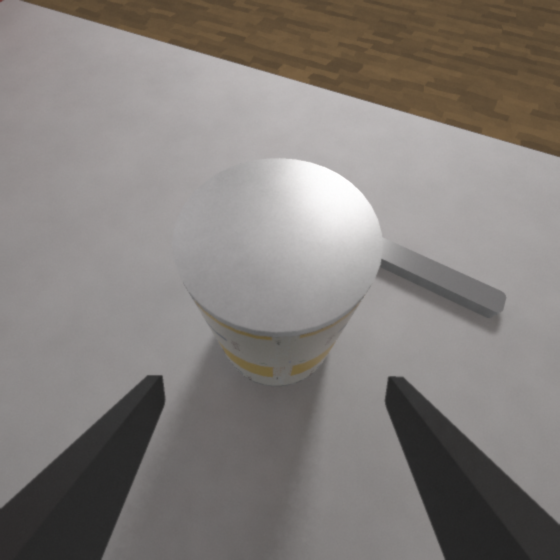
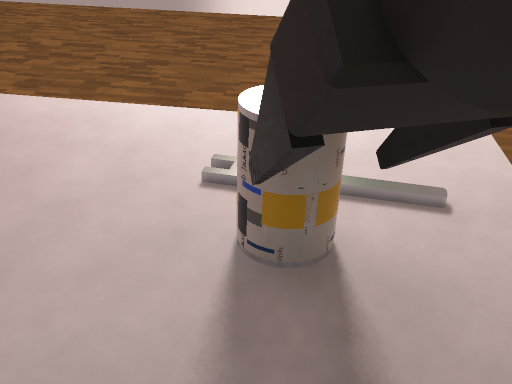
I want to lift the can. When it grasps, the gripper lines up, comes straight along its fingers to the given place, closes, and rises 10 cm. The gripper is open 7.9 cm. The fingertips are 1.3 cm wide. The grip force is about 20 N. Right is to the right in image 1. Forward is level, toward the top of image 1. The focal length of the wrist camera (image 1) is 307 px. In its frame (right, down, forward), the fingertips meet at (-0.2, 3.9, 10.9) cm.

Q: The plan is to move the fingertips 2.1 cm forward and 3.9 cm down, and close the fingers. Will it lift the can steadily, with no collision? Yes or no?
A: No

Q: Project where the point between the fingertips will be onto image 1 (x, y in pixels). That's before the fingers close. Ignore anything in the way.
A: (276, 355)

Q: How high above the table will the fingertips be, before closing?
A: 4.6 cm
